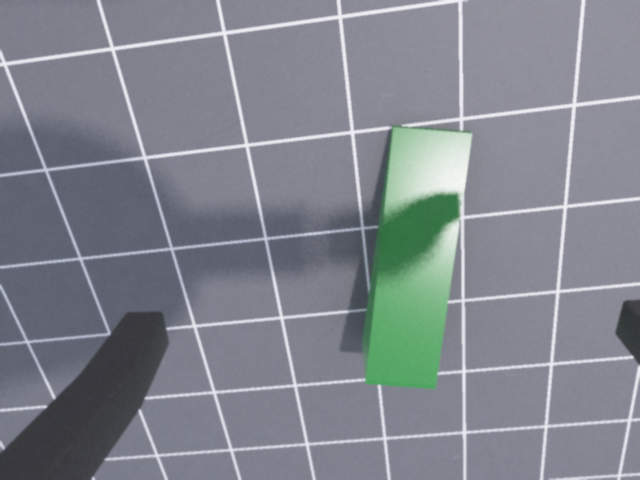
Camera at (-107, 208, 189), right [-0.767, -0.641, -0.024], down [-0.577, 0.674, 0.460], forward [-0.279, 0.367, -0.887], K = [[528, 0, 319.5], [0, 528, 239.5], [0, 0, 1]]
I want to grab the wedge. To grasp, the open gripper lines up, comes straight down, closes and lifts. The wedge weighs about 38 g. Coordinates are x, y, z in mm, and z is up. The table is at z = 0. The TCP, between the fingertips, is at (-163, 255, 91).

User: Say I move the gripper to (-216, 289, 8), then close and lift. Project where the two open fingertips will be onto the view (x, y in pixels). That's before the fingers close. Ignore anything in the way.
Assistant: (284, 325) and (531, 319)

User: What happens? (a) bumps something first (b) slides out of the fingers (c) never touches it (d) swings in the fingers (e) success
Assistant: e

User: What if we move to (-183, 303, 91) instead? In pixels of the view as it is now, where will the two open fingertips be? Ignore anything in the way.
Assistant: (135, 472) and (513, 467)

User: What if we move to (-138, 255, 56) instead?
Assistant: (124, 205) and (501, 192)

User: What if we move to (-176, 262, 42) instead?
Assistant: (231, 271) and (553, 263)

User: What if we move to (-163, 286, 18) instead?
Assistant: (177, 260) and (453, 252)
